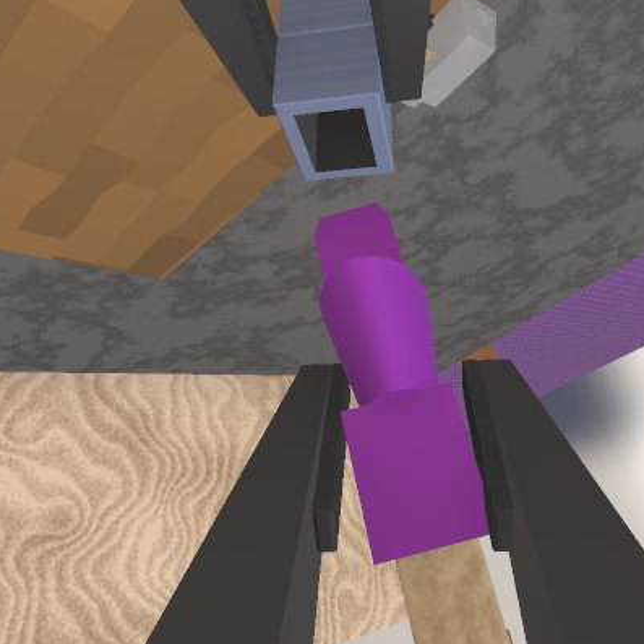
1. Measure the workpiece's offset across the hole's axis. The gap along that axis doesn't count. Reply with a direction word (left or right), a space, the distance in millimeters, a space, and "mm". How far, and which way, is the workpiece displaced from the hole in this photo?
right 3.2 mm
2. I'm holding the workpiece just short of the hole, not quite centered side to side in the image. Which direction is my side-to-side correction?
Leftward.
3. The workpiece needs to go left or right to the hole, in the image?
Left
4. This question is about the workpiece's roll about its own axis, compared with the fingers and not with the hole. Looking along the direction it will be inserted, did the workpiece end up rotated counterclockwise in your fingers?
Yes
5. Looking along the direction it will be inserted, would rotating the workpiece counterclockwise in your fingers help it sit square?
No
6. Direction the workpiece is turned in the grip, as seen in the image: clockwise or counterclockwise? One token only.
counterclockwise
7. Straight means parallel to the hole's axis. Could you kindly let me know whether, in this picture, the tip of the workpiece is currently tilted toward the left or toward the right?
The tip is tilted toward the left.
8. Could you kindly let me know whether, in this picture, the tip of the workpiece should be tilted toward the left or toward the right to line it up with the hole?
The tip should be tilted toward the right.
